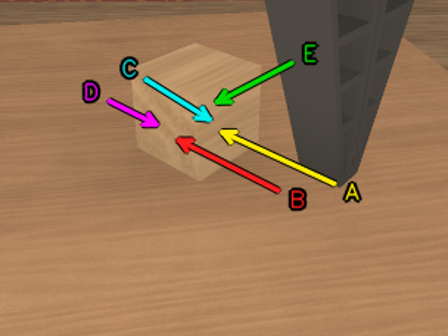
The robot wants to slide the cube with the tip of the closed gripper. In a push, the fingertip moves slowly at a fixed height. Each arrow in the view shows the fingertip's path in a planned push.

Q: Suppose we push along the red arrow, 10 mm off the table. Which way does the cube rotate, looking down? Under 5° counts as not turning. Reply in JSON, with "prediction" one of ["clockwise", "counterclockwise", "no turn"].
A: {"prediction": "clockwise"}

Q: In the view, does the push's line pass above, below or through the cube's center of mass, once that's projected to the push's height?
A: Below it

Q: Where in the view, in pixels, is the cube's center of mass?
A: [197, 107]

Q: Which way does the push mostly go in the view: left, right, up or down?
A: left
